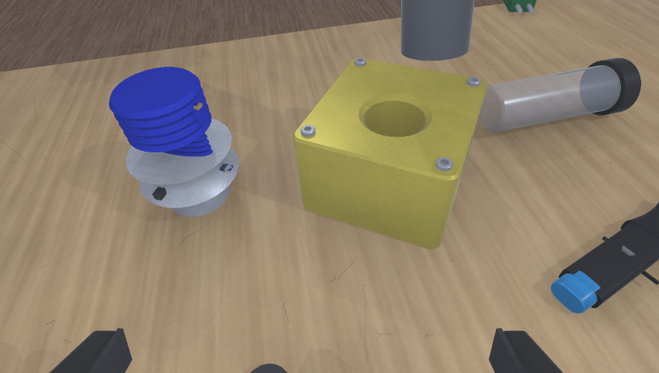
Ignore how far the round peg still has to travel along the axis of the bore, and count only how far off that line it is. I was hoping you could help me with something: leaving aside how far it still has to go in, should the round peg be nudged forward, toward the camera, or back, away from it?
forward
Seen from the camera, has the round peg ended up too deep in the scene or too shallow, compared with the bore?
Too deep
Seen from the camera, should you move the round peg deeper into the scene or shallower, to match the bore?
Shallower
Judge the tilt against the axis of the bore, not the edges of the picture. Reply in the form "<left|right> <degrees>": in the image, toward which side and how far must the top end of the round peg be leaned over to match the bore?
right 5
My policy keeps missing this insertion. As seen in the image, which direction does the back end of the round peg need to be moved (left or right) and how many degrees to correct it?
Right, 5 degrees
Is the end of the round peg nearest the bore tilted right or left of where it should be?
right
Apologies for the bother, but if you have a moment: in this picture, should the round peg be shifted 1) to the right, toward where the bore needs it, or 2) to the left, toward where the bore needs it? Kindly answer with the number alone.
2
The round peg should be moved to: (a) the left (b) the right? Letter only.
a
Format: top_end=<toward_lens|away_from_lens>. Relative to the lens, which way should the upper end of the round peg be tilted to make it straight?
top_end=toward_lens
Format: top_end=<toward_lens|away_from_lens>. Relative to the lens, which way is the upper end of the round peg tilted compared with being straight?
top_end=away_from_lens
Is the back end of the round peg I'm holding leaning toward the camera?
No.
